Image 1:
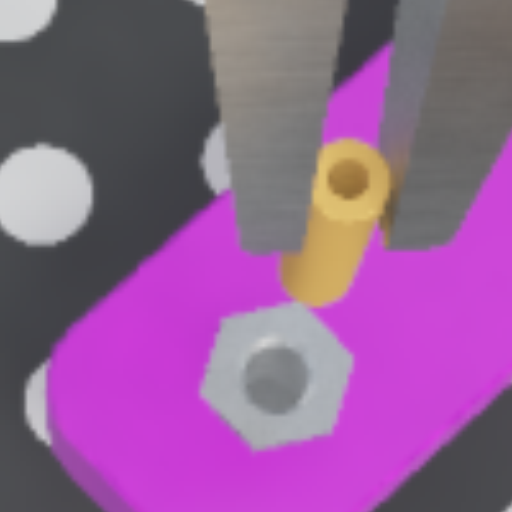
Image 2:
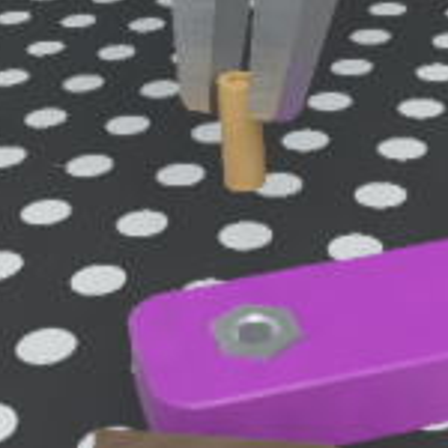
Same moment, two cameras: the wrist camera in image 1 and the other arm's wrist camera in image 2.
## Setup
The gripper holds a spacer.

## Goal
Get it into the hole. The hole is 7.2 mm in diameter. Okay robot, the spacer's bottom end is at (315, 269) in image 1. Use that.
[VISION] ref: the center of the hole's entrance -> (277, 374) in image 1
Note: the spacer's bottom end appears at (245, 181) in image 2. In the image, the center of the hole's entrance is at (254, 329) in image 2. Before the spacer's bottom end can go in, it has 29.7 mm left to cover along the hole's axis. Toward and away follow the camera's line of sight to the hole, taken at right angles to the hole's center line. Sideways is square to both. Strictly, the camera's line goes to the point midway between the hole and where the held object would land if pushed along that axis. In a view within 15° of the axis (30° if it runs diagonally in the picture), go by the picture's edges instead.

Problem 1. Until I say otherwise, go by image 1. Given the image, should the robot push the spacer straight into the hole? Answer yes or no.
Yes. It's lined up and straight, so slide it straight in.
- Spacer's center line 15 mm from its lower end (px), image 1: (341, 199)
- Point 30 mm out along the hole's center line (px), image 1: (316, 268)
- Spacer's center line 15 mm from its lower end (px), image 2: (239, 100)
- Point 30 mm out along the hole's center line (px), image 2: (245, 180)
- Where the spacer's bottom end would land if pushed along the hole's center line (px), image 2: (254, 329)
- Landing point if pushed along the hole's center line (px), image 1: (277, 374)
